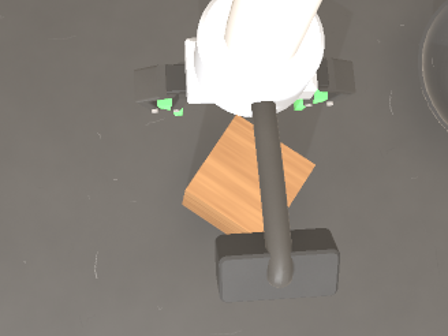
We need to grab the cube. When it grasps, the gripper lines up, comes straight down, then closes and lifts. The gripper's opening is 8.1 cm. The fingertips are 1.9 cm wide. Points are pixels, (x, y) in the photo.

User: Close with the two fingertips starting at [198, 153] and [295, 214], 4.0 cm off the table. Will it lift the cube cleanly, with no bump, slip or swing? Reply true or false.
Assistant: true
